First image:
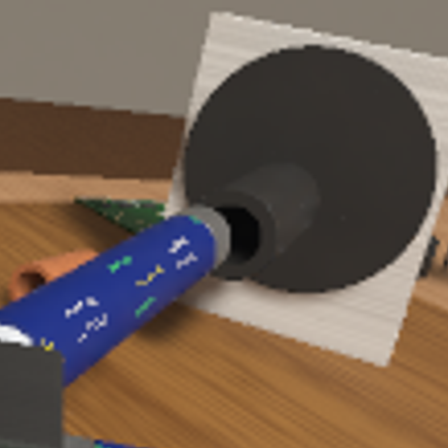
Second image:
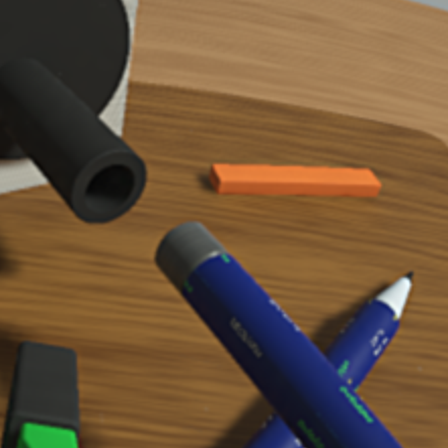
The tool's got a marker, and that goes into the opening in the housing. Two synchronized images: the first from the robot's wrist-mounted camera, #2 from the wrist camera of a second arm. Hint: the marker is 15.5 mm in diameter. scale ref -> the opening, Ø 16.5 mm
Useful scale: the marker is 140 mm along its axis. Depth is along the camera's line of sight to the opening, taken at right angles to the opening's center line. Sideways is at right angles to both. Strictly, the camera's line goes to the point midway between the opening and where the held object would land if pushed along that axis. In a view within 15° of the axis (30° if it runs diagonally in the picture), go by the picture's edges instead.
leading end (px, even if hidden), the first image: (199, 237)
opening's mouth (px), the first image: (231, 235)
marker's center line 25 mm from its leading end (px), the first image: (167, 259)
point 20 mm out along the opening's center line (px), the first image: (211, 248)
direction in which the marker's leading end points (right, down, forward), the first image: [0.40, -0.25, 0.88]
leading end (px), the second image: (178, 245)
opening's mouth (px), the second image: (110, 188)
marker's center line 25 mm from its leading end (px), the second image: (236, 310)
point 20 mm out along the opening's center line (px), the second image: (145, 228)
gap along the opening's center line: 35.2 mm
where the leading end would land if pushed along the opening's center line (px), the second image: (111, 172)
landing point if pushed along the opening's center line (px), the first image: (235, 215)
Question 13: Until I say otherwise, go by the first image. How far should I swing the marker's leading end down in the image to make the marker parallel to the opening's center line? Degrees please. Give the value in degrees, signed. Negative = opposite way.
1
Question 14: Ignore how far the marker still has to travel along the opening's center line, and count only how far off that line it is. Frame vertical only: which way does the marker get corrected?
Toward the bottom
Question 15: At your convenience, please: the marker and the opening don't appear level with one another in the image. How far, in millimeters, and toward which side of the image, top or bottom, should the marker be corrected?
Toward the bottom, 5.6 mm
